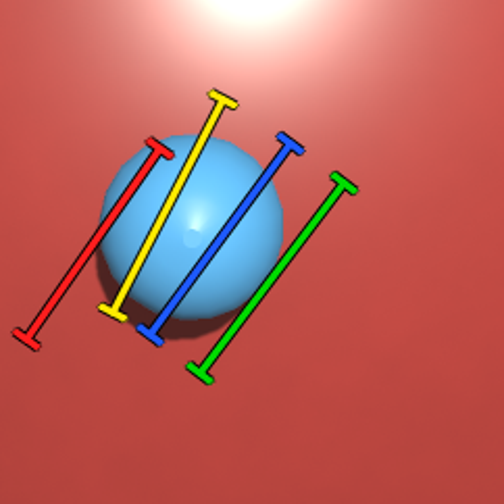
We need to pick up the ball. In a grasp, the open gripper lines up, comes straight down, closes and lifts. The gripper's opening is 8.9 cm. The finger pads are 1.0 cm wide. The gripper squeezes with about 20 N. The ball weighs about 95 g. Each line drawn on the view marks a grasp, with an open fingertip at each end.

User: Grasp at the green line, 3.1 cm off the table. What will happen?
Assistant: A finger catches its edge, and pushes it aside.
